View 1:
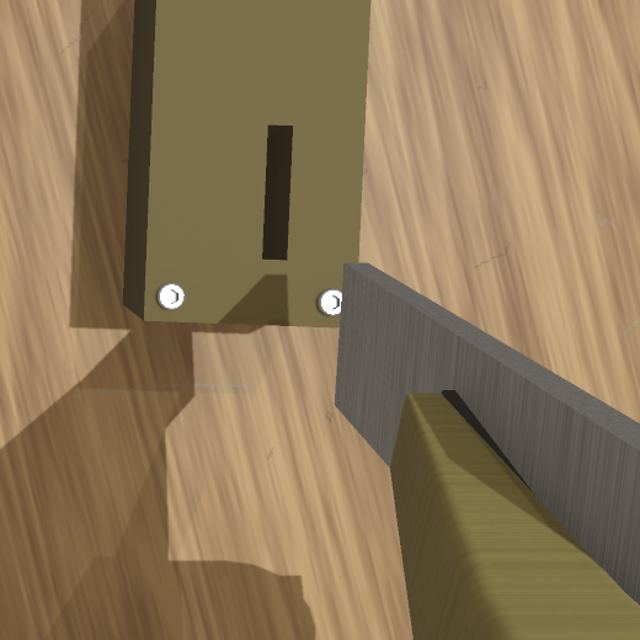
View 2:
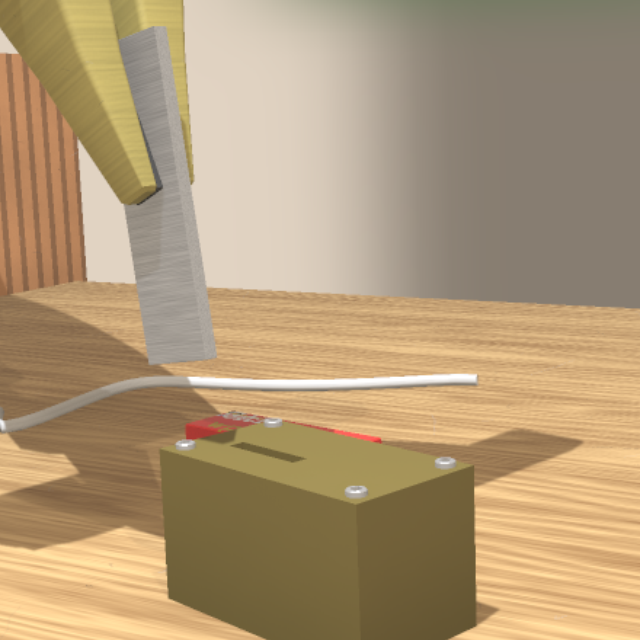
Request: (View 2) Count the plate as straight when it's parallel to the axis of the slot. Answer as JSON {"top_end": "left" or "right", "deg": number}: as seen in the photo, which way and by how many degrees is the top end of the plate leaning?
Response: {"top_end": "left", "deg": 6}
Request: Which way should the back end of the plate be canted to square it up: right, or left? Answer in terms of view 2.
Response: It should be canted right.
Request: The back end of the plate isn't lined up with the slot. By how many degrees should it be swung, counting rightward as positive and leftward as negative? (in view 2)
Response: +6°
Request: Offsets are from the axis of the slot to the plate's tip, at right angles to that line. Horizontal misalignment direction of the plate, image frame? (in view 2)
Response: left
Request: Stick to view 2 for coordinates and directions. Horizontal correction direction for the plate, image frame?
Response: right
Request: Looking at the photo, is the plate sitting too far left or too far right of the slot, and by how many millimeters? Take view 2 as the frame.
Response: Too far left, 23 mm
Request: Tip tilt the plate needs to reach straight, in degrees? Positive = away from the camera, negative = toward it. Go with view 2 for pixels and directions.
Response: +8°
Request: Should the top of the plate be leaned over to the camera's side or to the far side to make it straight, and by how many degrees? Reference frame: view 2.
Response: To the camera's side, 8 degrees.
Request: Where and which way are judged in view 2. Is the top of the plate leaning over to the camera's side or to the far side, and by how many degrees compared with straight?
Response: To the far side, 8 degrees.
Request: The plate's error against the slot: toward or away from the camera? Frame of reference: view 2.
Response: Away
